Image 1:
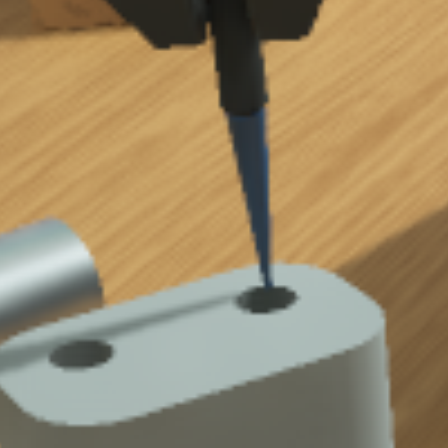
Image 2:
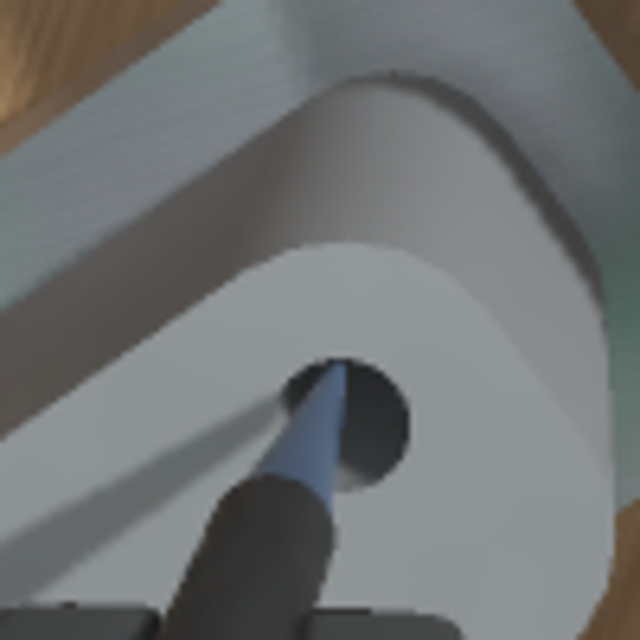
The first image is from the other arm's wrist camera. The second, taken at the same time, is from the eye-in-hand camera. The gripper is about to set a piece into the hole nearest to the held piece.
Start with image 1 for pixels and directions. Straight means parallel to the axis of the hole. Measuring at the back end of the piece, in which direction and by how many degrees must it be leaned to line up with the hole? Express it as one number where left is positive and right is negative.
-2.1°
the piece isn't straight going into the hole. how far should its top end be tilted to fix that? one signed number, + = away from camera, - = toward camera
-1.5°
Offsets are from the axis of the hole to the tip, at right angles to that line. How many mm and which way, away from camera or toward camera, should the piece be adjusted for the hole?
3.3 mm toward the camera.
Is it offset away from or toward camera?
Away
